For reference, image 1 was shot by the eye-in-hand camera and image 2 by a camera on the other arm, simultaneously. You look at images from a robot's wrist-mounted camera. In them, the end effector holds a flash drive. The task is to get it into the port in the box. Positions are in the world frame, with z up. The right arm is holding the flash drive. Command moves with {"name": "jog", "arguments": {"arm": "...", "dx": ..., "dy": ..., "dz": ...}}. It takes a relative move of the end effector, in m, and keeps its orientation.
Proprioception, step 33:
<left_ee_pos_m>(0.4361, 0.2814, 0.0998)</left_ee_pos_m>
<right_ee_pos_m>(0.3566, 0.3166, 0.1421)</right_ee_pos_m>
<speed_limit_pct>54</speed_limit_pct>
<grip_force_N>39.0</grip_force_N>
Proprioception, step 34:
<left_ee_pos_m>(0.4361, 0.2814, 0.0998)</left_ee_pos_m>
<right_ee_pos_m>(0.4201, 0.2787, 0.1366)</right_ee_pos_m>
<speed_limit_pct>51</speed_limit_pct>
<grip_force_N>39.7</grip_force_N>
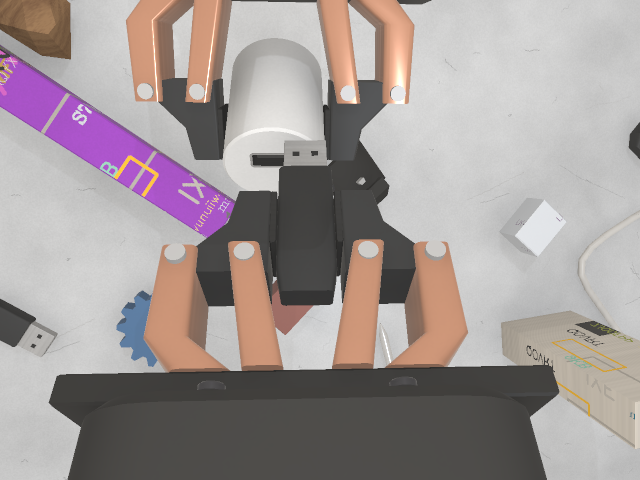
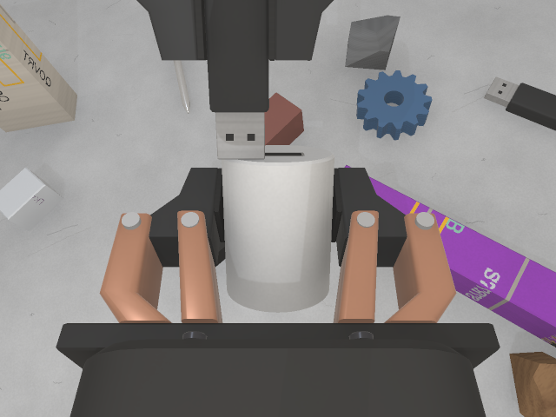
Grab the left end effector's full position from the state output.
(0.4361, 0.2814, 0.0998)
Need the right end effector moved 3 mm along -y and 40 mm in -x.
{"name": "jog", "arguments": {"arm": "right", "dx": -0.0400, "dy": -0.0030, "dz": 0.0000}}
